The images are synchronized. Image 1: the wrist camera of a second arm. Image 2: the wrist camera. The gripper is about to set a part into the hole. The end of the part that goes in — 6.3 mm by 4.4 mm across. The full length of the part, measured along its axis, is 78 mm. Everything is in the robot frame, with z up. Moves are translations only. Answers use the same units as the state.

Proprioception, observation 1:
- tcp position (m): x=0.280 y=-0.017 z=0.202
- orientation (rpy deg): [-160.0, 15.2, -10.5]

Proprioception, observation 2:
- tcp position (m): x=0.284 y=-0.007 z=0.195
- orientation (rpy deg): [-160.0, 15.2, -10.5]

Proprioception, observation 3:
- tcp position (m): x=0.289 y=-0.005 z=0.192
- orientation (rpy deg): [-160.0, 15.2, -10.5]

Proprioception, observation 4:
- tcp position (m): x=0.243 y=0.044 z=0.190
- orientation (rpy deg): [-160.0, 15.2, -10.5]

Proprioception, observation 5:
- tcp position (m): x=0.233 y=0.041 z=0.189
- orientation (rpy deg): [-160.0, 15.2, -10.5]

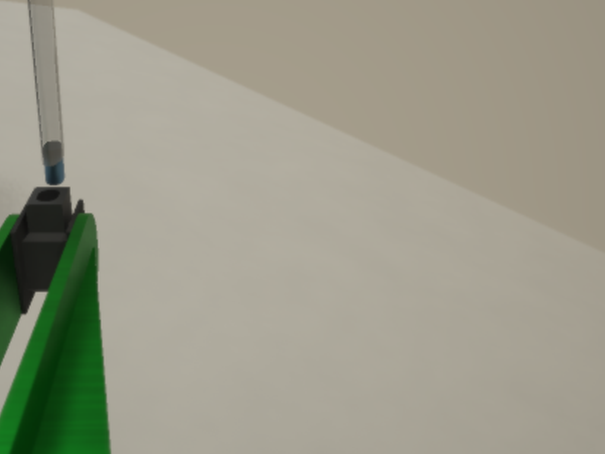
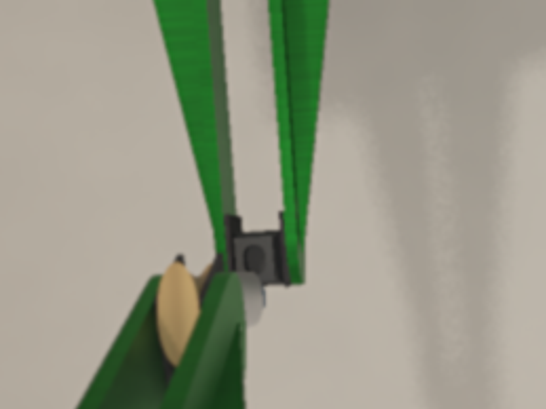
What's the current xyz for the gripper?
x=0.233 y=0.041 z=0.189
